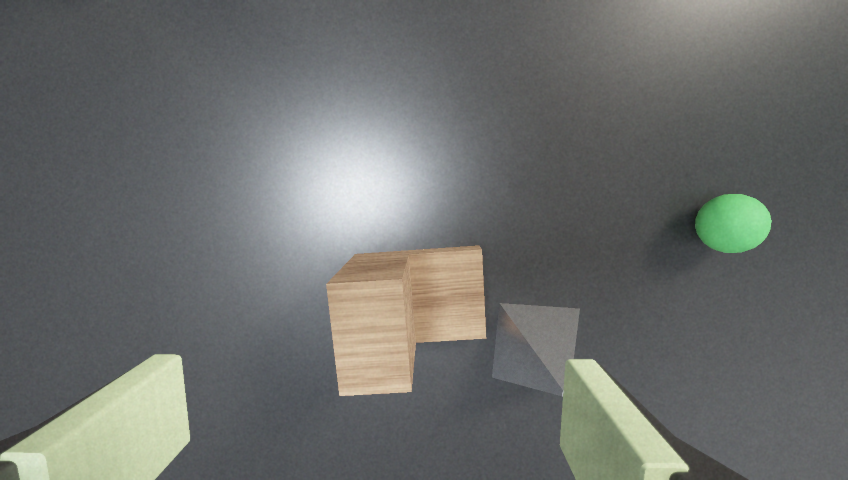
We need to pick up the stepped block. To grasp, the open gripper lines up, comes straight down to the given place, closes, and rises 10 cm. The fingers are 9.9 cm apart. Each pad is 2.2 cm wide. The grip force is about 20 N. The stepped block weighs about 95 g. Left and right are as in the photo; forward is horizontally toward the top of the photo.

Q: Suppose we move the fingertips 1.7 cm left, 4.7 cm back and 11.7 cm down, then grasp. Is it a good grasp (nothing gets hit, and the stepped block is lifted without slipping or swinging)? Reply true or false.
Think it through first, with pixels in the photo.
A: Open fingertips: [290, 357] and [459, 359]
Their height above the table: 2.5 cm
Way in: clear.
The fingers overlap it by 4.3 cm from their tips.
Width at the pads: 3.4 cm
Once gripped, the pads press on it head-on.
Weight: about 95 g
Center of mass: [394, 309], 2.7 cm horizontally from the middle of where it's gripped
The pads can hold that.
Answer: true

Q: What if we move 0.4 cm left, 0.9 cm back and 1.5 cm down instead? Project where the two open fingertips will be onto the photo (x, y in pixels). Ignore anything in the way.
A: [209, 396] and [531, 400]

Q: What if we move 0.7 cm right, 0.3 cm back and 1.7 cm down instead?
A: [242, 378] and [564, 382]
